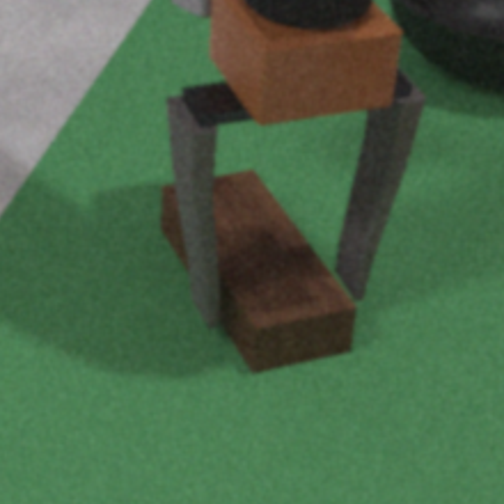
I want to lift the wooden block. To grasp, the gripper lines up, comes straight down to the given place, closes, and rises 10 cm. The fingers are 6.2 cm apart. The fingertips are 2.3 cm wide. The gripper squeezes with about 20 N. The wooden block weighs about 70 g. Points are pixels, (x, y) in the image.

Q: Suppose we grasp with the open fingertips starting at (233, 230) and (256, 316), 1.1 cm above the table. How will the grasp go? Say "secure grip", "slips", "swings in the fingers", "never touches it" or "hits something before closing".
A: hits something before closing
